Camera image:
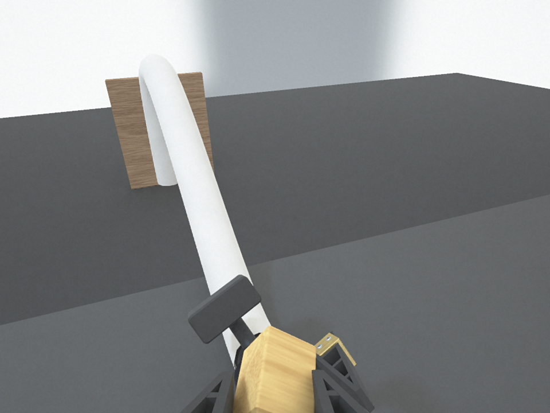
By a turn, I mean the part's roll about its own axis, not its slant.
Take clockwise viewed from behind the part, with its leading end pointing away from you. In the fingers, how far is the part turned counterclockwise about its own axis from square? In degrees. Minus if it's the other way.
-29.8
